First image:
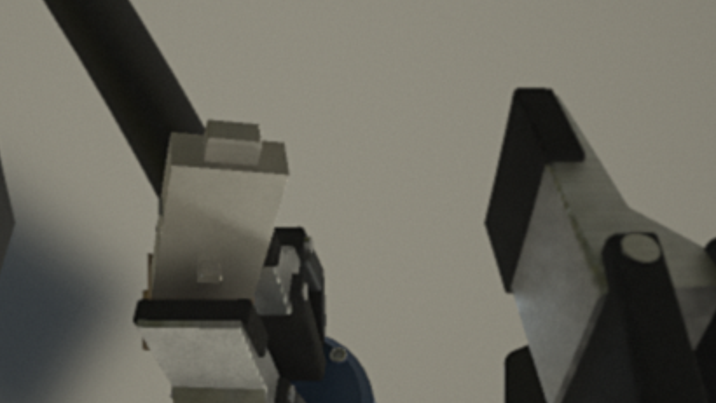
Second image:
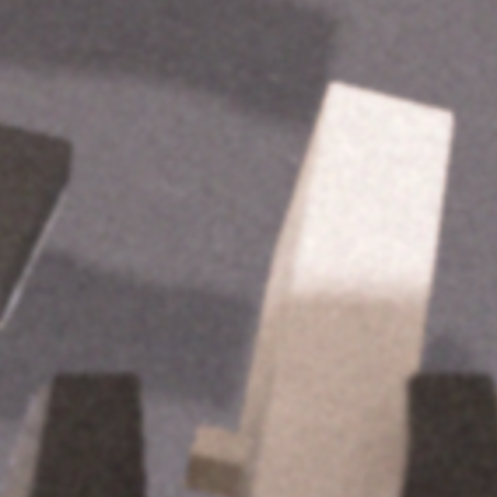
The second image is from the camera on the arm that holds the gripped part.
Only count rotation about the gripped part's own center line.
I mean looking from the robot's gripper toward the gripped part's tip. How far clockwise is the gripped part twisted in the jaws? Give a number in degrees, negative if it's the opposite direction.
11
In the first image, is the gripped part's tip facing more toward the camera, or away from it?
toward
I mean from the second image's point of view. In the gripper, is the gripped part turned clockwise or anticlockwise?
clockwise
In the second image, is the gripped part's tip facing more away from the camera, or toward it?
away
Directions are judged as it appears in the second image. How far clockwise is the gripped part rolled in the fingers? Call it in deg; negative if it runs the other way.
11
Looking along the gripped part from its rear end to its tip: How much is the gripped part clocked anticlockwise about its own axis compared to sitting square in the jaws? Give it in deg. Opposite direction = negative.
-11
